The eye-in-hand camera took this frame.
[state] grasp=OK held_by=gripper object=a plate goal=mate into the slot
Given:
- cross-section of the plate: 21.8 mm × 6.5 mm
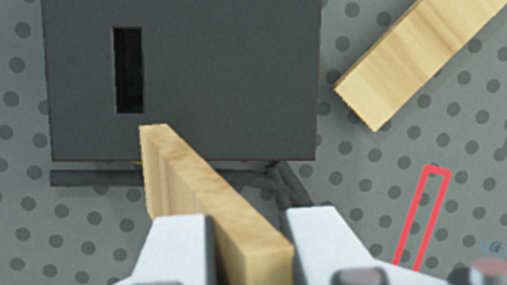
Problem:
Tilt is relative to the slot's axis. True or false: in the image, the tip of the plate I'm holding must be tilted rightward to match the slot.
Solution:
True
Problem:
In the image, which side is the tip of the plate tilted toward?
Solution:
Left
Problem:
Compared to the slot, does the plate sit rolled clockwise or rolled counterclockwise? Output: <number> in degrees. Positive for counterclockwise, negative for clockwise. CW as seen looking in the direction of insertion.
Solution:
4
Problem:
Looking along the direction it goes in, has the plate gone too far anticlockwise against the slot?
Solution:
Yes
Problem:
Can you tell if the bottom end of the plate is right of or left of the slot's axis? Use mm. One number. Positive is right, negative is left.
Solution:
7
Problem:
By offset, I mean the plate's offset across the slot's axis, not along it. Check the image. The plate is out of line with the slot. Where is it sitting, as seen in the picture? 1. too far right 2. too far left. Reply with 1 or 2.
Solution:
1
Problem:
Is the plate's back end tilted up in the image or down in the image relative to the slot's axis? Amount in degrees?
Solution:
0°
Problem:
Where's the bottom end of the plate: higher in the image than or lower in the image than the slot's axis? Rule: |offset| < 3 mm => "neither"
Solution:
Lower
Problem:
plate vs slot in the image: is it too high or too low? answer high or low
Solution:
low
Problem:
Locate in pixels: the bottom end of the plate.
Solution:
(156, 167)
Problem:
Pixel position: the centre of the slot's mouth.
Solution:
(128, 72)
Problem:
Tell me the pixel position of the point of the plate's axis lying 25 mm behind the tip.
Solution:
(174, 193)
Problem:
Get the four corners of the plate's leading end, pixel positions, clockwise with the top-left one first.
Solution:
(139, 126), (165, 123), (172, 207), (147, 210)
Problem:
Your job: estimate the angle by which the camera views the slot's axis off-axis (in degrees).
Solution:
7
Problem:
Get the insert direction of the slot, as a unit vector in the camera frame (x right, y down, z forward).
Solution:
[-0.12, -0.30, 0.95]
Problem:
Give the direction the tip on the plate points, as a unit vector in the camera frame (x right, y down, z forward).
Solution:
[-0.31, -0.29, 0.91]
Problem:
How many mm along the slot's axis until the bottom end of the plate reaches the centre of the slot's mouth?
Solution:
Hard to tell when looking along the axis: probably 10 to 31 mm. A side view would help.
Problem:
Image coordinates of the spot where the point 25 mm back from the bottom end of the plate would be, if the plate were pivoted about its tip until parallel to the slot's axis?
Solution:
(152, 193)
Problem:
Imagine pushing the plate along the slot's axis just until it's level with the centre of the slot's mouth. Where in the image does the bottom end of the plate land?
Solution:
(159, 150)
